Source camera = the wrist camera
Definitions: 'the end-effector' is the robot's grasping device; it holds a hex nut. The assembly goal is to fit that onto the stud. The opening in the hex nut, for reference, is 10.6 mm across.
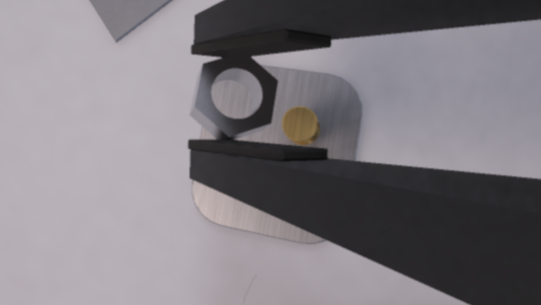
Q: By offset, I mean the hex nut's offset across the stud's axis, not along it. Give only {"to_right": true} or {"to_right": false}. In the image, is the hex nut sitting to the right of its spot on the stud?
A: {"to_right": false}
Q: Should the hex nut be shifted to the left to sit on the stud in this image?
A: No
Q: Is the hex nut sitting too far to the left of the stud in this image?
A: Yes
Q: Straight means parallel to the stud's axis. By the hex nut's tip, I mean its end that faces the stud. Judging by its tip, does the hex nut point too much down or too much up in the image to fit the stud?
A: down
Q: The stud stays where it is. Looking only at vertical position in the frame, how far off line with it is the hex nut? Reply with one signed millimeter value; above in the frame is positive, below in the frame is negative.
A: +1 mm
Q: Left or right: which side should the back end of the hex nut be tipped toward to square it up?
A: Left
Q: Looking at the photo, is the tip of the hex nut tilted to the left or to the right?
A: To the left.
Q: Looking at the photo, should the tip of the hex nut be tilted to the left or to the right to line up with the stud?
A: To the right.
